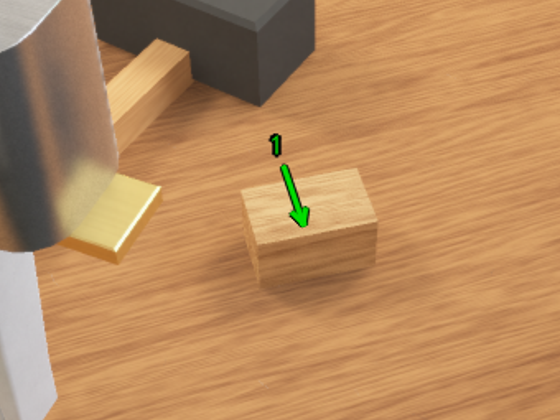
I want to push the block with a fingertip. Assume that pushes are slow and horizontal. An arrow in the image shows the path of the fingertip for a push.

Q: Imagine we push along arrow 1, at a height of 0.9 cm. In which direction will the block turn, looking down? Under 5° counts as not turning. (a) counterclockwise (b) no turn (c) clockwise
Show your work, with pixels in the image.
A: The push goes from (284, 167) to (303, 223).
In the image, it goes mostly down.
The center of mass is at (308, 228). Projected to the push's height, it's at (308, 237).
The push's line passes through the center of mass.
Pushing down, through the center of mass, slides it with almost no turn.
Answer: b
